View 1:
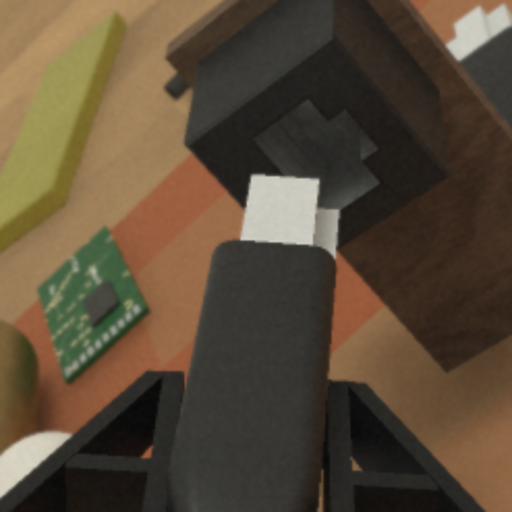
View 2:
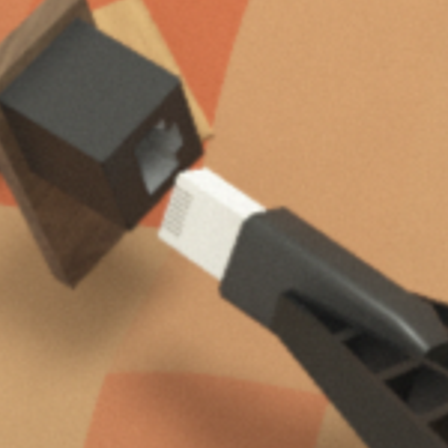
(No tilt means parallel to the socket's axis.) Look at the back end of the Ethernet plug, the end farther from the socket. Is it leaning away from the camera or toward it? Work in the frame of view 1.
Away

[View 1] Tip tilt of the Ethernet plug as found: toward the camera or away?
As found, the tip is tilted 2° toward the camera.

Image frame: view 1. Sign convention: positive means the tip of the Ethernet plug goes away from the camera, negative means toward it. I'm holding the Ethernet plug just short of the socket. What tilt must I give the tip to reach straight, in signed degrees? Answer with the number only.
2

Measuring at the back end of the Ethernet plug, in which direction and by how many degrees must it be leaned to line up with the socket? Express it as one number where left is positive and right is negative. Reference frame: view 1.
-2°

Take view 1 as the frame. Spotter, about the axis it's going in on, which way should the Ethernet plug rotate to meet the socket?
Counterclockwise

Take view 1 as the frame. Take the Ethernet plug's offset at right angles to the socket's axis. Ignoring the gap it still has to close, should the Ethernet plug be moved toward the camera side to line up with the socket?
Yes

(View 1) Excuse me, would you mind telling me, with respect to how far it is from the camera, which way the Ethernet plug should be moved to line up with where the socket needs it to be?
Nearer the camera

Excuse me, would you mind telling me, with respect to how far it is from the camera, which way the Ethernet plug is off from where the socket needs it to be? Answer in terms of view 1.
Too far from the camera

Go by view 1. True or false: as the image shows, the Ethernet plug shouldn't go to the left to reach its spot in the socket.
True

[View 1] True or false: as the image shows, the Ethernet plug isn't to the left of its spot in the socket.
False

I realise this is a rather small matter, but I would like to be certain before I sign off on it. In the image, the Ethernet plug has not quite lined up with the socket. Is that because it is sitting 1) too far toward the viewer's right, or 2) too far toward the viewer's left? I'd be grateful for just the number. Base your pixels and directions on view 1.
2
